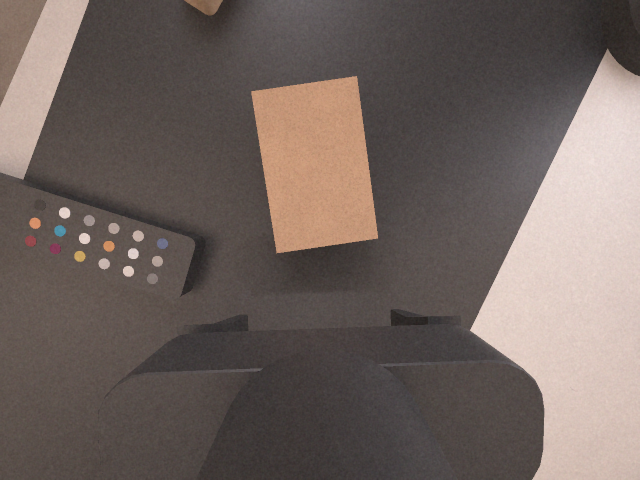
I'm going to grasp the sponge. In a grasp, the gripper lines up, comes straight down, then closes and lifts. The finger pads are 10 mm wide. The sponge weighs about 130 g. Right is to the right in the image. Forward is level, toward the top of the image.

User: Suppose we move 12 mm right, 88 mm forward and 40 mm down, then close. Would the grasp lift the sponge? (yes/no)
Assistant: no

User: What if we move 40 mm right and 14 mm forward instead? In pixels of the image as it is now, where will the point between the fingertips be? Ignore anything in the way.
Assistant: (395, 295)

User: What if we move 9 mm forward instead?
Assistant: (319, 303)

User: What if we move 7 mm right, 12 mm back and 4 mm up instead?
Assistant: (332, 346)

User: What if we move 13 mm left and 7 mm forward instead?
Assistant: (294, 308)

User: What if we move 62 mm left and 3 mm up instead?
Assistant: (198, 323)
